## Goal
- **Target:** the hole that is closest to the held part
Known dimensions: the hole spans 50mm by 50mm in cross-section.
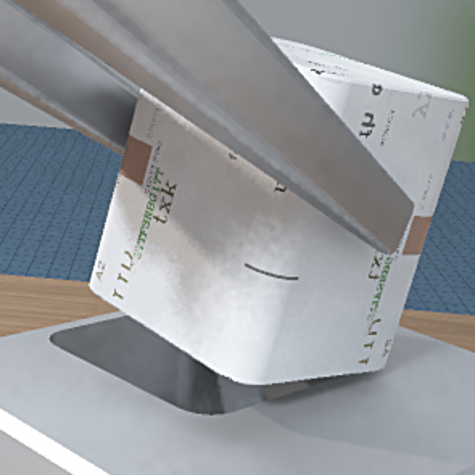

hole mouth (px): [202, 351]
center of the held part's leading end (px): [235, 326]
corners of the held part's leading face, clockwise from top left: [80, 284], [232, 280], [392, 368], [240, 387]
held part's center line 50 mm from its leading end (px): [303, 93]
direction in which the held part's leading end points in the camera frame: [-0.25, 0.95, 0.19]
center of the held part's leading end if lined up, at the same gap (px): [205, 319]
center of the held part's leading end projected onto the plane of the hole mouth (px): [232, 358]
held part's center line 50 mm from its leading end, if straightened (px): [259, 86]
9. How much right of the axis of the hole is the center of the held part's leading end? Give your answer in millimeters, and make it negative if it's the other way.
6.3
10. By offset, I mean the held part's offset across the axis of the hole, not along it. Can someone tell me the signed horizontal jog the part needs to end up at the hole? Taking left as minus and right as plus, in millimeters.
-6.3 mm
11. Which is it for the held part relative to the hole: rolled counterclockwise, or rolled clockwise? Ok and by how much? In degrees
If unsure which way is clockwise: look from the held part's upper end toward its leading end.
clockwise, 0.8°
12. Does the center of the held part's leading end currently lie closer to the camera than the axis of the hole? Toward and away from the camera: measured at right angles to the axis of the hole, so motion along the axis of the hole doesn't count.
yes
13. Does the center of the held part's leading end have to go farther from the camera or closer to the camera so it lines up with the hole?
farther
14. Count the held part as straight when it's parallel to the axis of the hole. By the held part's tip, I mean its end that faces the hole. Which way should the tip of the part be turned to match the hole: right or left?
Right
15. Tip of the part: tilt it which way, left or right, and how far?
10.1° to the right
